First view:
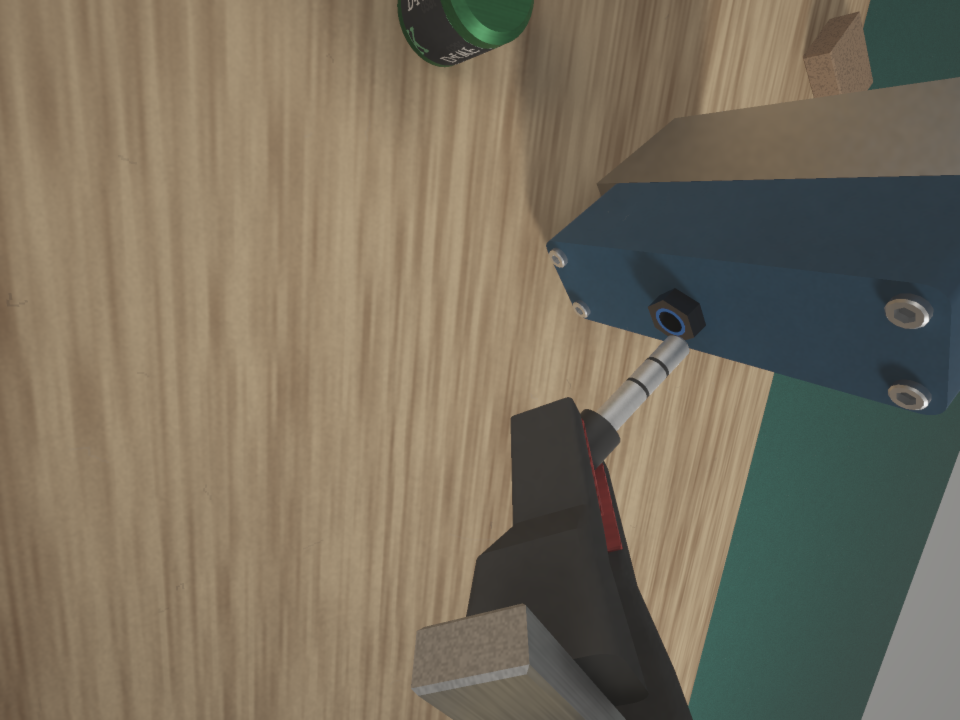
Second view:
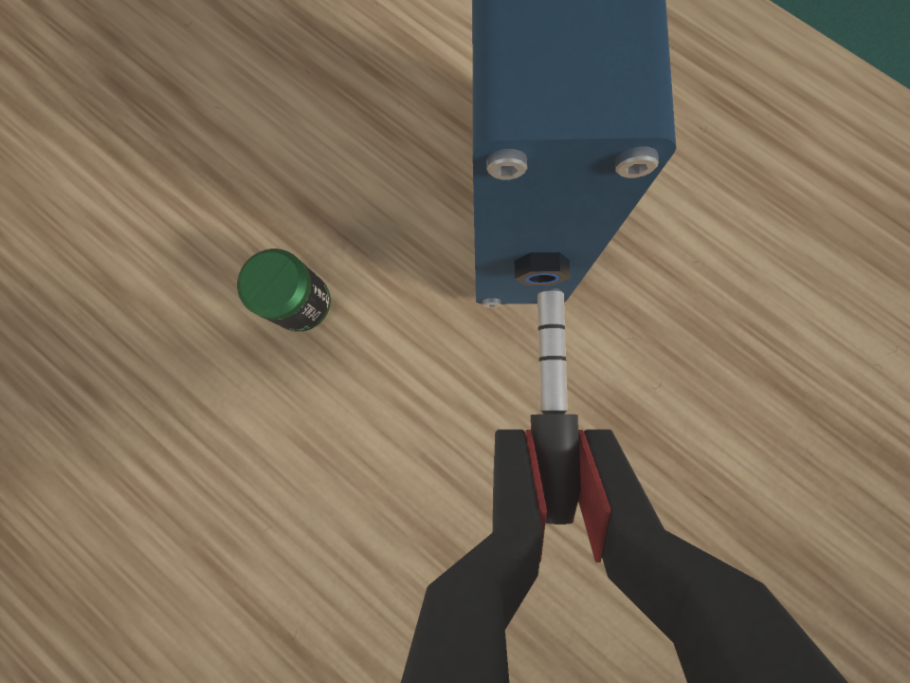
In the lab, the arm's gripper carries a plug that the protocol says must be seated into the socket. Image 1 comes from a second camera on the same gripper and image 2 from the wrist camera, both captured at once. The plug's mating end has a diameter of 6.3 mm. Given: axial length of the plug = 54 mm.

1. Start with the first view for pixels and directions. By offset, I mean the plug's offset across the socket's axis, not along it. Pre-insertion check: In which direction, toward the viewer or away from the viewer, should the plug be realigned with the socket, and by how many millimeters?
Away from the viewer, 3.7 mm
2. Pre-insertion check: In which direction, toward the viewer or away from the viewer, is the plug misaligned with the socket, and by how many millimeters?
Toward the viewer, 3.7 mm
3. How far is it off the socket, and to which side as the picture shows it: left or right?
5.3 mm to the right
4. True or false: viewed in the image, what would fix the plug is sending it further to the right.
False
